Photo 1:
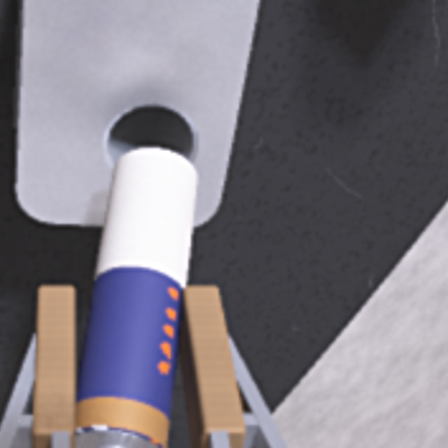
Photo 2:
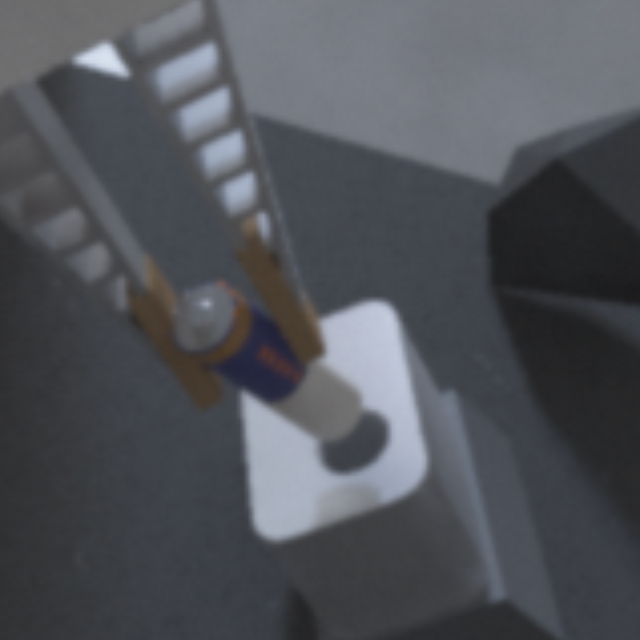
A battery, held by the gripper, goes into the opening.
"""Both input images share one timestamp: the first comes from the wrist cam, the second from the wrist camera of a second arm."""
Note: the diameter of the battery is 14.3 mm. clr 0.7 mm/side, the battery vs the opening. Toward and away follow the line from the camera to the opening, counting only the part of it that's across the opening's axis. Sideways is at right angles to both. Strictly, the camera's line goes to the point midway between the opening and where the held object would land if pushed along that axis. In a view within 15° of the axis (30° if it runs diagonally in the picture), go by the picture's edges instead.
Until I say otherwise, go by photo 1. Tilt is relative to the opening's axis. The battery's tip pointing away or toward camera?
toward
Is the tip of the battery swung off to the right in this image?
Yes.
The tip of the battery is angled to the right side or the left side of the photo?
It is angled to the right side.
